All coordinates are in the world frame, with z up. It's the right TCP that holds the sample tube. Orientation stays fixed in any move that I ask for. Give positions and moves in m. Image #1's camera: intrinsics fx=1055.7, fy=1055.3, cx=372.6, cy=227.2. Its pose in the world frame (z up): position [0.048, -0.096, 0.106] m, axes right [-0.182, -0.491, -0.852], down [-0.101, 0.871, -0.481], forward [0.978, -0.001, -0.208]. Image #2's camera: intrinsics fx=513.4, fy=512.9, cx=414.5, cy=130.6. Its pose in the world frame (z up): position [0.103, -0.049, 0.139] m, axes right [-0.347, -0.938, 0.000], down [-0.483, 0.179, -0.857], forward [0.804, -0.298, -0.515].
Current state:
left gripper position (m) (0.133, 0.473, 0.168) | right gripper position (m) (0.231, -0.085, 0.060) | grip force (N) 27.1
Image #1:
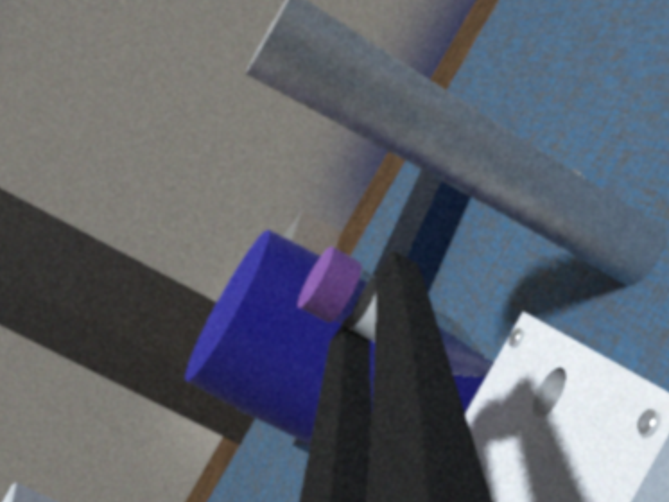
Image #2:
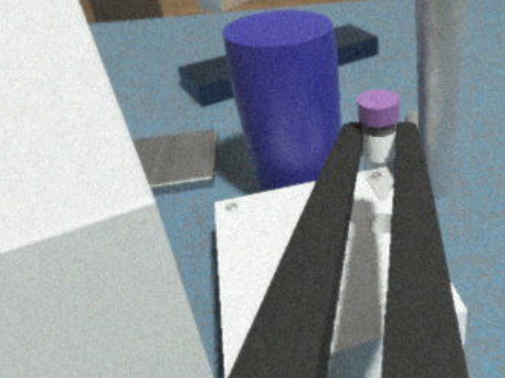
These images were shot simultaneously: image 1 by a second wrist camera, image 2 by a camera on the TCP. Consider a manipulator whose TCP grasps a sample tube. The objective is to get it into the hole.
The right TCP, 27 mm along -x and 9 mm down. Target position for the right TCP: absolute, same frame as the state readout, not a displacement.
(0.204, -0.085, 0.051)

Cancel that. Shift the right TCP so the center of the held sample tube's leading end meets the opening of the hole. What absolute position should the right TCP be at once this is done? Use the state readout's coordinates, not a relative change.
(0.236, -0.087, 0.045)
